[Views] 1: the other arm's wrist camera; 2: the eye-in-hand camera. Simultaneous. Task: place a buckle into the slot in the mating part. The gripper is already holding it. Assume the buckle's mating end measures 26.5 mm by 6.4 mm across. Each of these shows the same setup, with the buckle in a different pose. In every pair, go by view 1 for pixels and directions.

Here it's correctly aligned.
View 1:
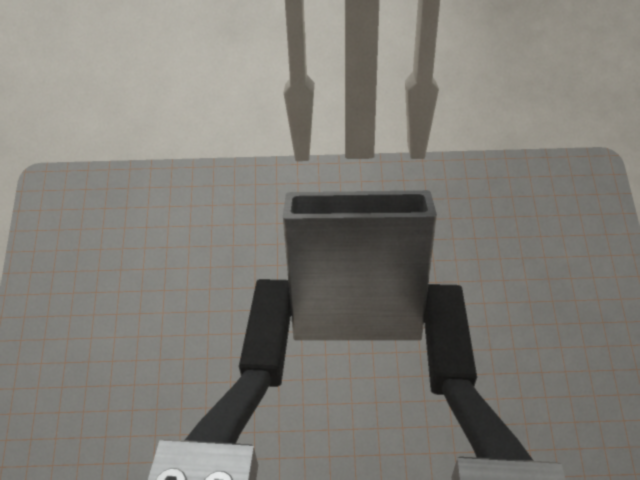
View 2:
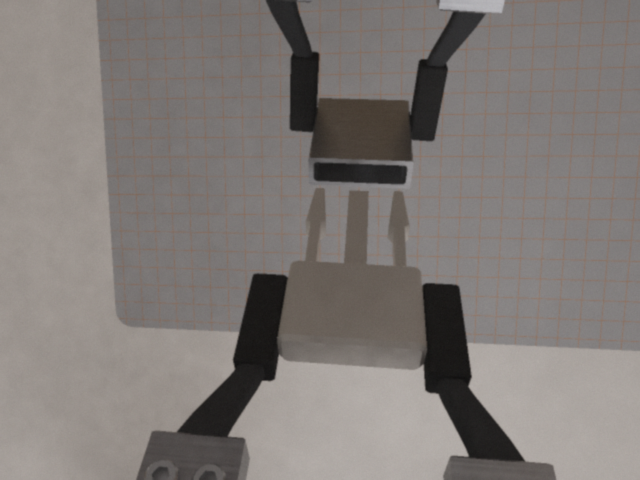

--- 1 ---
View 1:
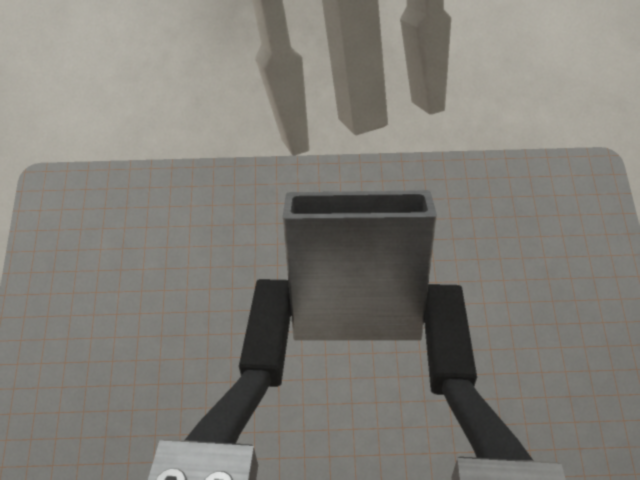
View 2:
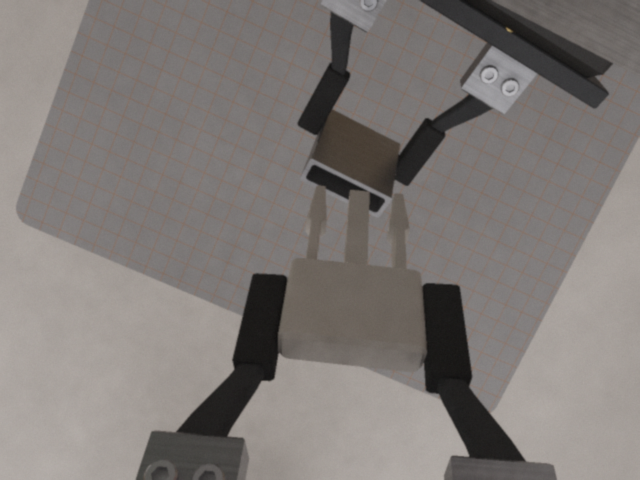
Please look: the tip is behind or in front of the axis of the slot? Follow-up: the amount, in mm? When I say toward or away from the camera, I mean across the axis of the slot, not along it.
In front, 17.0 mm

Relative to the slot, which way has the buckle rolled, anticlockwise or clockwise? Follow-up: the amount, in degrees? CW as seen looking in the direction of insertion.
Anticlockwise, 20°
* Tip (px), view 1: (362, 124)
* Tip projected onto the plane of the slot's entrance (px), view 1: (360, 256)
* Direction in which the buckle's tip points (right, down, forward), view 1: [0.16, 0.79, 0.59]
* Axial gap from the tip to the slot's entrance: 24.6 mm
